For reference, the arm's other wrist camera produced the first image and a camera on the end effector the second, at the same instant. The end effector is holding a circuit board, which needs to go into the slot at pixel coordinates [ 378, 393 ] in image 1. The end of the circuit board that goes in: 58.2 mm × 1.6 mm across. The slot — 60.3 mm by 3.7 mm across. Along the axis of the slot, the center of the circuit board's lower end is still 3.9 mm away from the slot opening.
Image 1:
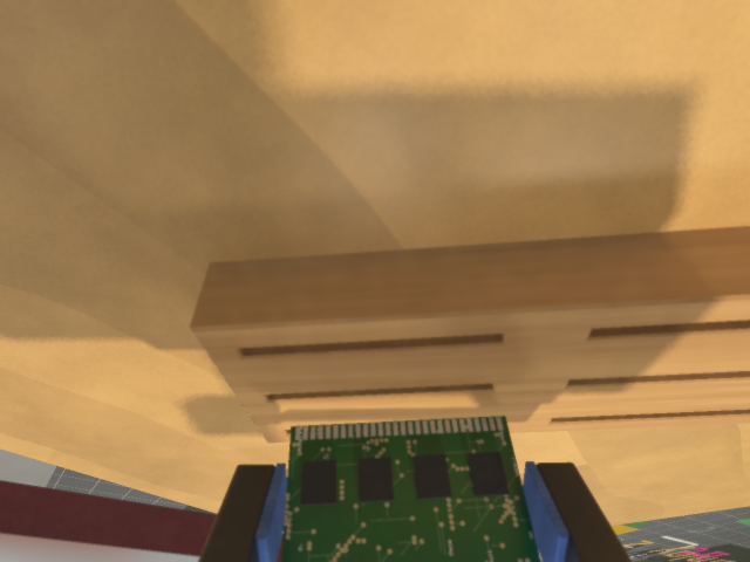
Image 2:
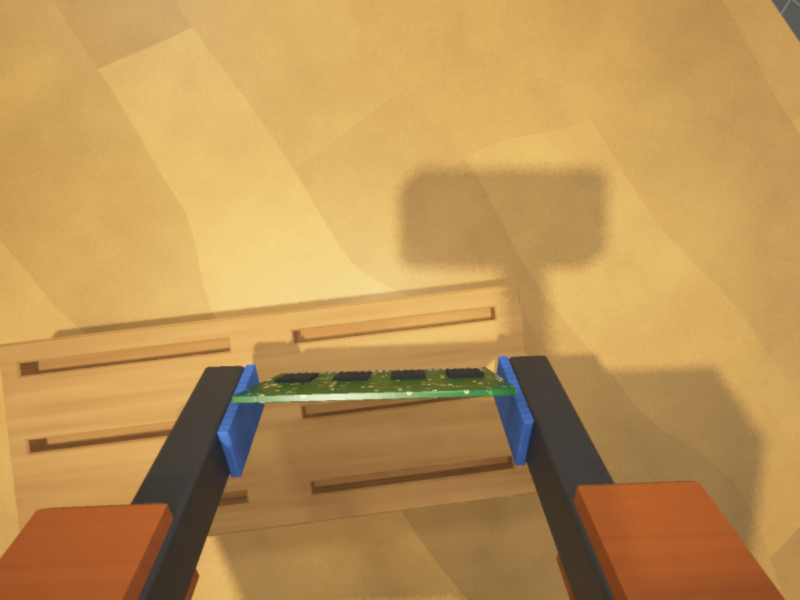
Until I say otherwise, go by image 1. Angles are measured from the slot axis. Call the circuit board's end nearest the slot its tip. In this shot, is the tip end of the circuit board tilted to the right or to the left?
It's tilted to the left.
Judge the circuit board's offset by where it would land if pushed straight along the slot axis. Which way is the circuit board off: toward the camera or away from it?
Away from the camera, 9.1 mm.
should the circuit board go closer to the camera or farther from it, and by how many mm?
closer to the camera, 9.1 mm
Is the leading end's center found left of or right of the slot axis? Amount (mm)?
Right, 5.3 mm
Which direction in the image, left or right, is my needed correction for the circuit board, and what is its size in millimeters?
Left, 5.3 mm
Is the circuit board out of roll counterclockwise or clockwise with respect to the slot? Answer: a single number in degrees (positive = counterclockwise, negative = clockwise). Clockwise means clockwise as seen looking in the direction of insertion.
-5.0
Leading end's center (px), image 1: (398, 421)
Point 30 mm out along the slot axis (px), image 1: (379, 517)
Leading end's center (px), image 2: (383, 372)
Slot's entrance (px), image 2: (403, 400)
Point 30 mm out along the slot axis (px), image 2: (407, 427)
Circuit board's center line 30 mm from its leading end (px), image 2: (375, 390)
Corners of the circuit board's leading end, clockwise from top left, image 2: (285, 372), (482, 367), (482, 372), (285, 378)
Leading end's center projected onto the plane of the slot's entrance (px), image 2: (384, 370)
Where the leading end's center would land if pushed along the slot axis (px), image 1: (398, 408)
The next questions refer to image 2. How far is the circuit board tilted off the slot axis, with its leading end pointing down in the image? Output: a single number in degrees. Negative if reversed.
0.6
